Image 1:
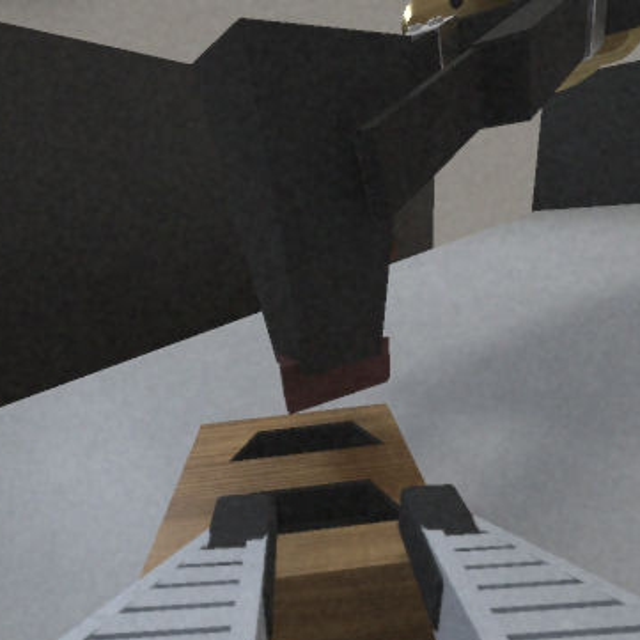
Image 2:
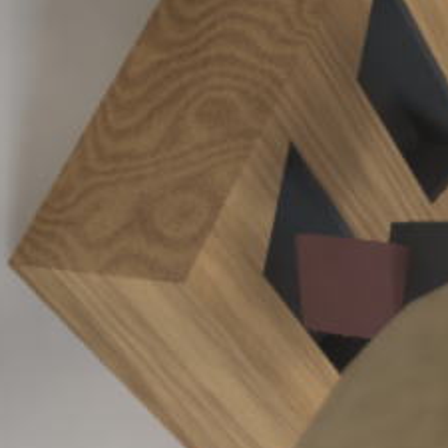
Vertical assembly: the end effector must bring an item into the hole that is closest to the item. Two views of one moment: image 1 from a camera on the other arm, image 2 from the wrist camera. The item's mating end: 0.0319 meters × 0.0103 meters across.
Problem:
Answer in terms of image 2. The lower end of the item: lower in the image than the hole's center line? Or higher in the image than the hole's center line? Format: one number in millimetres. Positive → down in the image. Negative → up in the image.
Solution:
0.7
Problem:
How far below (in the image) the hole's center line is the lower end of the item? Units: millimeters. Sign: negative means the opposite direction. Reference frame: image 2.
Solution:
0.7
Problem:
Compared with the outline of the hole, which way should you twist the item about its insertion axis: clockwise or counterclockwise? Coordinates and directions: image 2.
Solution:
Twist it clockwise.
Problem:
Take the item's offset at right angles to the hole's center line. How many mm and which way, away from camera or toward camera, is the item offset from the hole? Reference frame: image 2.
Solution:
9.9 mm toward the camera.
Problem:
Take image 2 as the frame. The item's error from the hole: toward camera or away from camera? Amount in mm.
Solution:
Toward camera, 9.9 mm.
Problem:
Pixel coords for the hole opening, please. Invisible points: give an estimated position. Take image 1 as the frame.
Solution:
(306, 438)
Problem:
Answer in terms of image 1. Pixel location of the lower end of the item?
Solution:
(331, 392)
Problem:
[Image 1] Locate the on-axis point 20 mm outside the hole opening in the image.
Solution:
(296, 366)
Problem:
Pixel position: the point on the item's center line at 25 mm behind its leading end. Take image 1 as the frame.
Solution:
(322, 296)
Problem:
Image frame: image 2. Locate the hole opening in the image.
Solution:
(332, 284)
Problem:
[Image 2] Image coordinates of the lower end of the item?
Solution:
(359, 292)
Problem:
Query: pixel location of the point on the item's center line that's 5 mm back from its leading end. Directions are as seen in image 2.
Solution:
(396, 296)
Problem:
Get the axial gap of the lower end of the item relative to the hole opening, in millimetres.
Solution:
10.1
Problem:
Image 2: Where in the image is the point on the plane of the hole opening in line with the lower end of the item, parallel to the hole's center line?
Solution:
(287, 284)
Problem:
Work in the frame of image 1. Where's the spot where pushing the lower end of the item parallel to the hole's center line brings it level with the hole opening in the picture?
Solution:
(334, 425)
